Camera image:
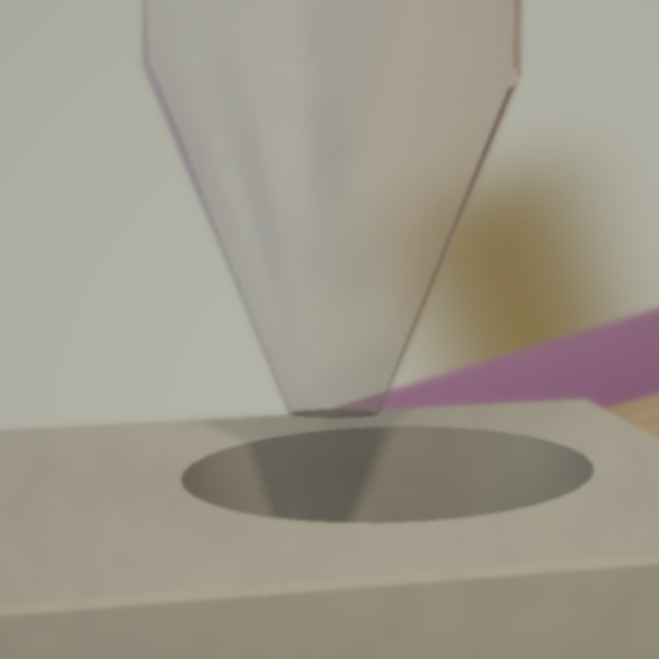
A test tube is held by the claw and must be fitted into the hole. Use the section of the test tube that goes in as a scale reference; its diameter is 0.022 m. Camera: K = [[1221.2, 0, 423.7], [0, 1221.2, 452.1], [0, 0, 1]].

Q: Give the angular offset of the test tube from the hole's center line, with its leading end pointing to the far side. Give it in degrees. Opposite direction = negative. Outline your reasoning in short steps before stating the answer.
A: Leading end at (334, 413)
20 mm back along its center line: (333, 73)
If it were straight, that would be at (321, 68)
The difference has a component of 2.7 px to the far side
At about 1.54 px/mm, that's 2.7 / 1.54 = 1.8 mm
Its back end leans asin(1.8 / 20) = 5° that way, so its leading end points to the near side
Answer: -5

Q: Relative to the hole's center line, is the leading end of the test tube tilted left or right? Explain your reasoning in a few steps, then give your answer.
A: Leading end at (334, 413)
20 mm back along its center line: (333, 73)
If it were straight, that would be at (321, 68)
The difference has a component of 11.2 px right
At about 17.36 px/mm, that's 11.2 / 17.36 = 0.6 mm
Its back end leans asin(0.6 / 20) = 2° that way, so its leading end points left
Answer: Left

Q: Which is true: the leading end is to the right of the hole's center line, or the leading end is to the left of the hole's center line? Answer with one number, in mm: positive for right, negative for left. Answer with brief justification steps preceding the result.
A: Leading end at (334, 413), hole at (388, 466)
Gap along the axis ≈ 3.5 mm
Pushed straight in, it lands at (335, 469)
Its miss has a component of 52.4 px left
Scale that way ≈ 16.31 px/mm
Offset = 52.4 / 16.31 = 3.2 mm
Answer: -3.2

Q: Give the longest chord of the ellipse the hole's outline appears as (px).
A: 410 px

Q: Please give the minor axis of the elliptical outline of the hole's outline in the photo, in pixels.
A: 96 px

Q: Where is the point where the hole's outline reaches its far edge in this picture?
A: (383, 426)

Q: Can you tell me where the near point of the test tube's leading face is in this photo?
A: (333, 418)

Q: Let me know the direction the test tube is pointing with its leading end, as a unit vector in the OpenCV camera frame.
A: [-0.01, 0.99, 0.13]

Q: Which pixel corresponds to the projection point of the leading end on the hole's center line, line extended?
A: (386, 411)
